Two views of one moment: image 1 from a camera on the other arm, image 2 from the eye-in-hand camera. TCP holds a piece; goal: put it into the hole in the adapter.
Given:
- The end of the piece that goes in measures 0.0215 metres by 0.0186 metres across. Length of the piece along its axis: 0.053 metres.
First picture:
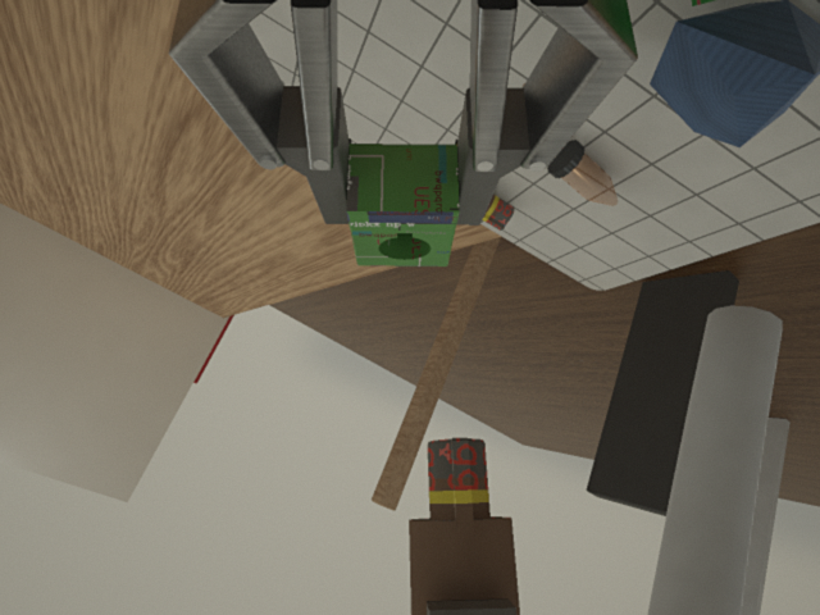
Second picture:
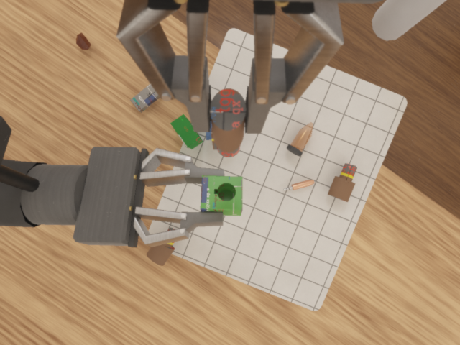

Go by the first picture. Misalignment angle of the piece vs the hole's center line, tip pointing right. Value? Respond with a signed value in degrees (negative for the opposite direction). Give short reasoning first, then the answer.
Tip at (455, 441)
30 mm back along its center line: (461, 543)
If it were straight, that would be at (458, 543)
The difference has a component of 3.0 px right
At about 3.33 px/mm, that's 3.0 / 3.33 = 0.9 mm
Its back end leans asin(0.9 / 30) = 2° that way, so its tip points left
So: -2
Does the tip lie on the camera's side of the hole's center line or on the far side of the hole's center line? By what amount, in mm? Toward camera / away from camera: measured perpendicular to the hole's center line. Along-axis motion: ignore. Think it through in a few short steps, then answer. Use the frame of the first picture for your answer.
The first picture: tip at (455, 441), hole at (404, 248)
The second picture: tip at (228, 147), hole at (226, 191)
Let g be the gap along the axis, d the offset away from the first picture's camera, and s the offset to the right in the first picture
s ≈ 16.7 mm
In the first picture it looks 61.1 mm out along the axis: 0.9 g + 0.43 d - 0.02 s = 61.1
In the second picture it looks 0.4 mm across the axis (right is positive): 1.0 d - 0.06 s = 0.4
Solving: g = 67.6 mm, d = 1.4 mm
So: 1.4 mm to the far side
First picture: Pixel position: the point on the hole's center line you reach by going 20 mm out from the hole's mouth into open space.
(404, 301)
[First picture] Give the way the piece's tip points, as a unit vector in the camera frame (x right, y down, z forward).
[-0.02, -0.94, 0.33]
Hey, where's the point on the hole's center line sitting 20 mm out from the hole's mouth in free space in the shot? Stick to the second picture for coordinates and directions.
(226, 185)
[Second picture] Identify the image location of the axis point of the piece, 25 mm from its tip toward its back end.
(228, 131)
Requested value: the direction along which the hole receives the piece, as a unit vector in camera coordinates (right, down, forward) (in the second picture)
[-0.01, 0.34, 0.94]
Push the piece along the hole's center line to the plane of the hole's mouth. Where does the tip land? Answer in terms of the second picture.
(227, 176)
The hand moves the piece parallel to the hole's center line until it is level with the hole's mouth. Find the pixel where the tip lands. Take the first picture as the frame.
(450, 249)
